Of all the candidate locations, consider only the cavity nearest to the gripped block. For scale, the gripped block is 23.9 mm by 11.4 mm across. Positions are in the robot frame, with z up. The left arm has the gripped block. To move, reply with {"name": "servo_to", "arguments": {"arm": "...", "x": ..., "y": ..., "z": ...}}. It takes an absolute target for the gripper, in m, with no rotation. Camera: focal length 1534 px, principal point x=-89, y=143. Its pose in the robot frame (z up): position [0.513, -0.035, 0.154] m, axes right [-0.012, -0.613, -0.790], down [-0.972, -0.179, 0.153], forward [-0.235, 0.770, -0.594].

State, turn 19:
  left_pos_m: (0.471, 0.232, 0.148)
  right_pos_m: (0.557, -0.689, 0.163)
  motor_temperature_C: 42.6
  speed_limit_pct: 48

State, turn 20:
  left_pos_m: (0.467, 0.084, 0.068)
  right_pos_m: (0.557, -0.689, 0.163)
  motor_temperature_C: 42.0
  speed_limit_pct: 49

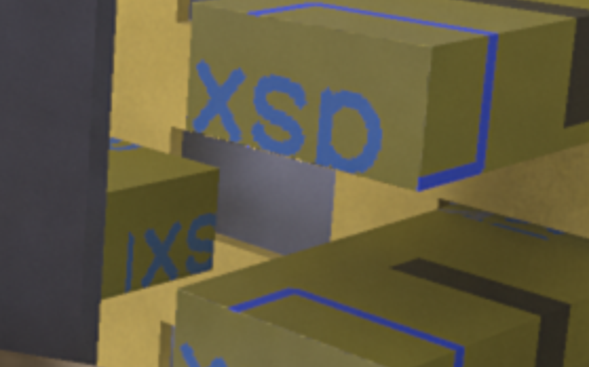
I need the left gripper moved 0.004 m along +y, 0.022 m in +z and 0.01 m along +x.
{"name": "servo_to", "arguments": {"arm": "left", "x": 0.477, "y": 0.088, "z": 0.090}}

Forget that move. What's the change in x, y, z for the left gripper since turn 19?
(-0.004, -0.148, -0.080)

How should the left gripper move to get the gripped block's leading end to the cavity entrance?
{"name": "servo_to", "arguments": {"arm": "left", "x": 0.463, "y": 0.085, "z": 0.048}}
